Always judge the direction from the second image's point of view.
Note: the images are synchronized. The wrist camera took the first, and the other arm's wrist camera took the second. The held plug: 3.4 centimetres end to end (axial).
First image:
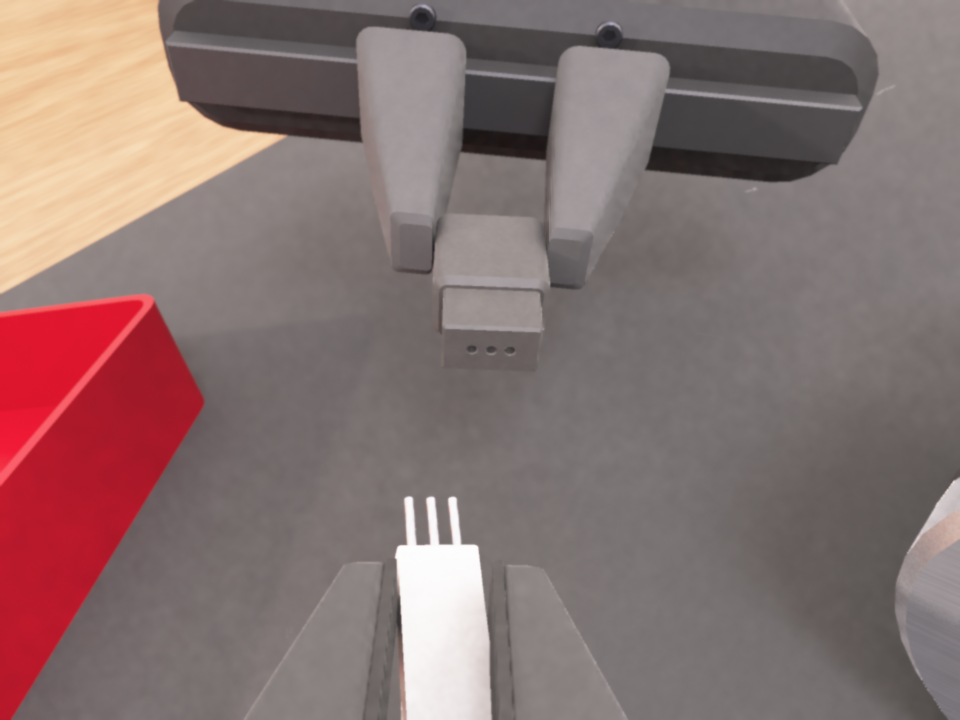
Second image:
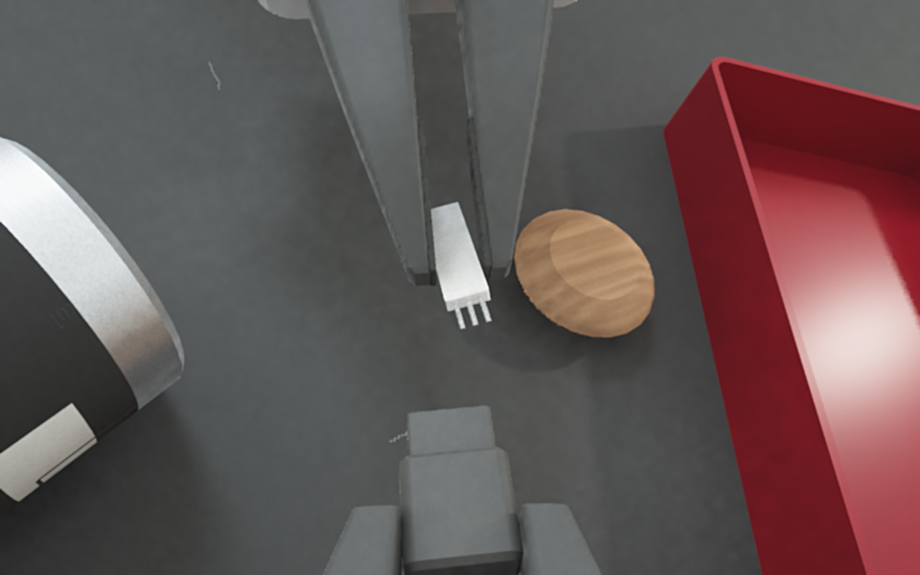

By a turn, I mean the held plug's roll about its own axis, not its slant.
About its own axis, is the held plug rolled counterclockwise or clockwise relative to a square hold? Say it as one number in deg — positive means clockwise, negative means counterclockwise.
-8.8

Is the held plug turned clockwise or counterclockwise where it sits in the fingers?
Counterclockwise

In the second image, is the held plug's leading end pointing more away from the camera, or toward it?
Toward

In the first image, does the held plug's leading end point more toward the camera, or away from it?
Away
